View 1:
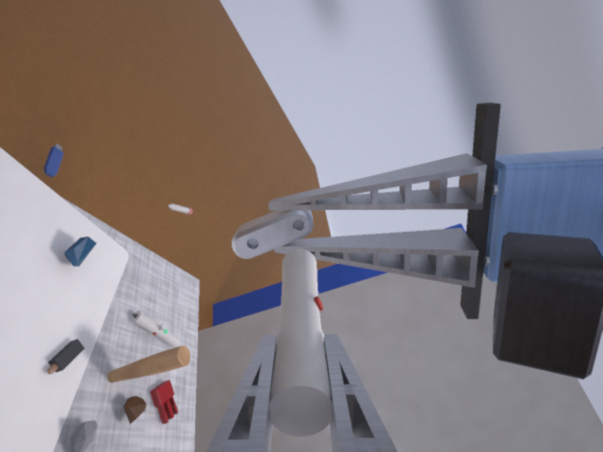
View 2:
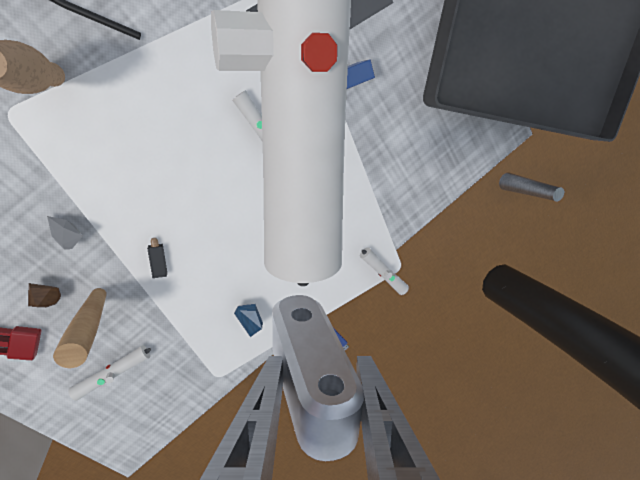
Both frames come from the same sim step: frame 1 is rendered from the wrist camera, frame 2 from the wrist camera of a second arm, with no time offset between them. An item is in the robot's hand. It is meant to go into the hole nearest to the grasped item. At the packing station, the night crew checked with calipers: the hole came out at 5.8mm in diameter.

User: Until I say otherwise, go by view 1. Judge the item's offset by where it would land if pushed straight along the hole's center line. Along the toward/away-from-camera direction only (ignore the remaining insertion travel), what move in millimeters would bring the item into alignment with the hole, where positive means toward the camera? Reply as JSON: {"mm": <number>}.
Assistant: {"mm": 7}

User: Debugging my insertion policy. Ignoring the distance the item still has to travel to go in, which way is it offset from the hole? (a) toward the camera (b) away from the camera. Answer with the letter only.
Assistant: b
